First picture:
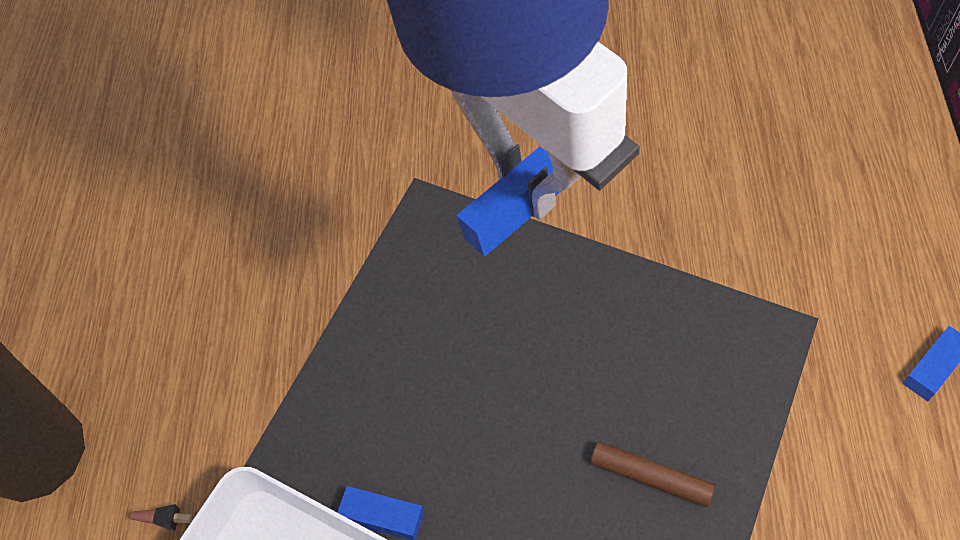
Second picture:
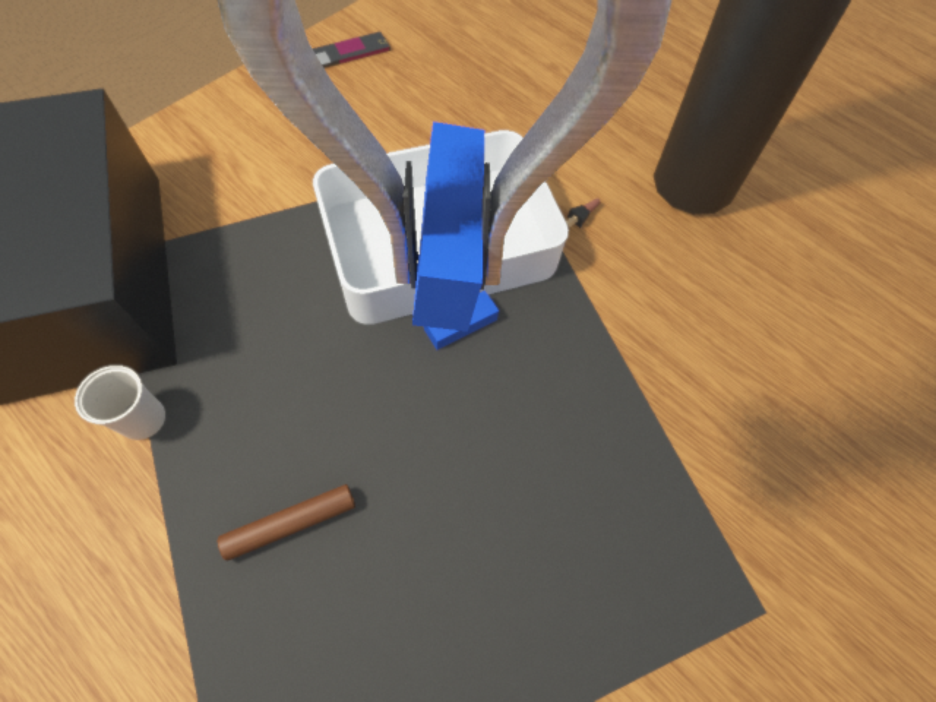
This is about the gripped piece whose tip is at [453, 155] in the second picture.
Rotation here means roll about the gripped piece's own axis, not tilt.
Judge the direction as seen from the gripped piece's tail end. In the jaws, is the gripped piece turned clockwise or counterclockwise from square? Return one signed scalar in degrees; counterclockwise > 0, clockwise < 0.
-8
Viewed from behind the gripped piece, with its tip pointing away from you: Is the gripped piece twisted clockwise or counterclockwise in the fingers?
Clockwise
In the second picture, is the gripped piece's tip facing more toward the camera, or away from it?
Away
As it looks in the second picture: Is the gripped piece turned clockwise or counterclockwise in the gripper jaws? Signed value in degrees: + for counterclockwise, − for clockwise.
-8
